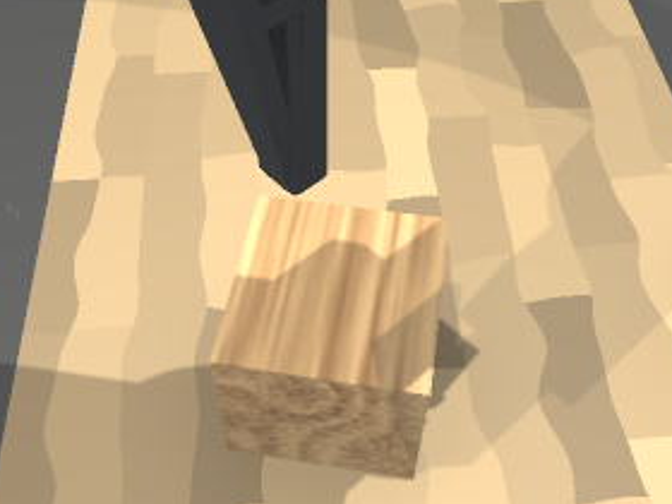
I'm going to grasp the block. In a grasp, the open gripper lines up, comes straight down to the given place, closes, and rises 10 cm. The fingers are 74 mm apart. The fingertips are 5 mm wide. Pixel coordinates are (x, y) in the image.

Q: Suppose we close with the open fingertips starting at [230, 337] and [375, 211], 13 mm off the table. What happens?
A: A finger catches its edge, and pushes it aside.
